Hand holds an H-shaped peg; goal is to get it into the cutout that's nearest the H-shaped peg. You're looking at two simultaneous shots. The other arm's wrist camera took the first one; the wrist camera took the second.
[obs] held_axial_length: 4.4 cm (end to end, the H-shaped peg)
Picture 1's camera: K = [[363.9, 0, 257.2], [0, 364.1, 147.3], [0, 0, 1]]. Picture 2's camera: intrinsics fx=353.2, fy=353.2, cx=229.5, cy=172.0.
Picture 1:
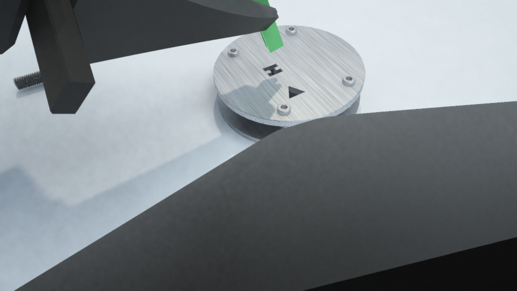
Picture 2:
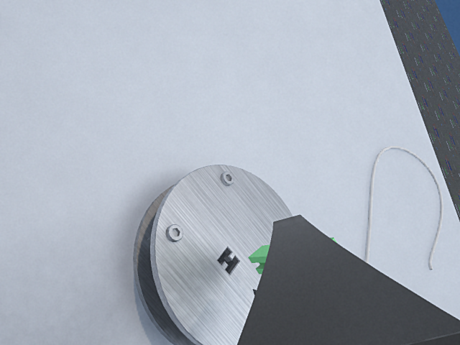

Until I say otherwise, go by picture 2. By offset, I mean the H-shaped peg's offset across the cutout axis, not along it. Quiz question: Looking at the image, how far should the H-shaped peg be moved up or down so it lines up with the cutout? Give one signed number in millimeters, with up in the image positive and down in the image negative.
+3.3 mm
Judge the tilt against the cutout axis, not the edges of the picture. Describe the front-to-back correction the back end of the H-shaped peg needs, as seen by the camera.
Leaning away from the camera
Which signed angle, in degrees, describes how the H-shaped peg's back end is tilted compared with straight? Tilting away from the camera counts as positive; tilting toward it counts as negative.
-16°
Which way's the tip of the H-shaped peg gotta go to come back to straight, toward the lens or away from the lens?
Toward
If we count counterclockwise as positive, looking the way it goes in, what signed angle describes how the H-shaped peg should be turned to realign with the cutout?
8°
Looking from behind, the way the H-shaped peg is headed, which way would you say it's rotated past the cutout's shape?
Clockwise.
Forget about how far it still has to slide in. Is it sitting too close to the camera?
No
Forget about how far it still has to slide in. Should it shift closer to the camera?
Yes
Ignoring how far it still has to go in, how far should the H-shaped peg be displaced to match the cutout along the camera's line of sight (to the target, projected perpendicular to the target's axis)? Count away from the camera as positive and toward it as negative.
-1.1 mm
